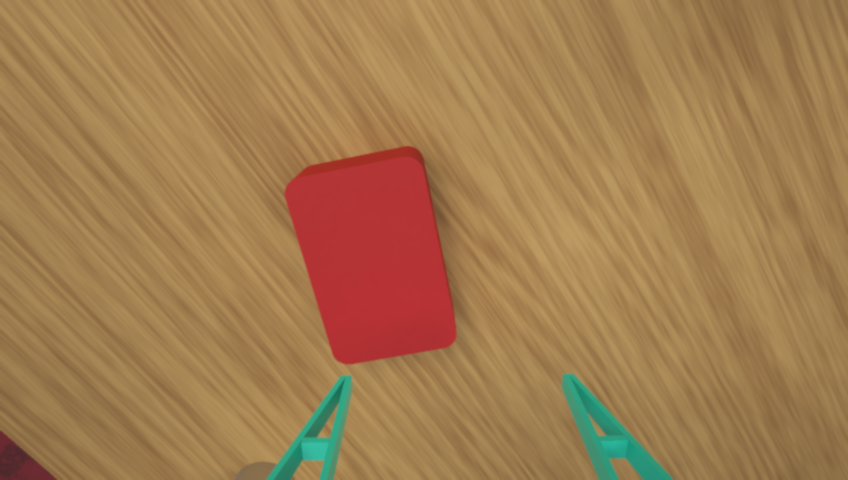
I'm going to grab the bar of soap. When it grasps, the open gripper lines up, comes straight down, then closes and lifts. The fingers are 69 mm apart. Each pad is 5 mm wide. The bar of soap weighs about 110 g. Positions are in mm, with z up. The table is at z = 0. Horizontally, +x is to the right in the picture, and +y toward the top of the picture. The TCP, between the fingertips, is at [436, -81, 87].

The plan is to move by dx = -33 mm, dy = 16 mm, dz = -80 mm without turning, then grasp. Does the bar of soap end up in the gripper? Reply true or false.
true

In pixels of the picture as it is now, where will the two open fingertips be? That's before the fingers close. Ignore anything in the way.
[303, 250] and [451, 249]

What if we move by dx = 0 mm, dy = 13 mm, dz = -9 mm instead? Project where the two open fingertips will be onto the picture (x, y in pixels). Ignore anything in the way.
[354, 333] and [558, 332]

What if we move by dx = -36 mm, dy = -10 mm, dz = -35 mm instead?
[276, 350] and [448, 349]
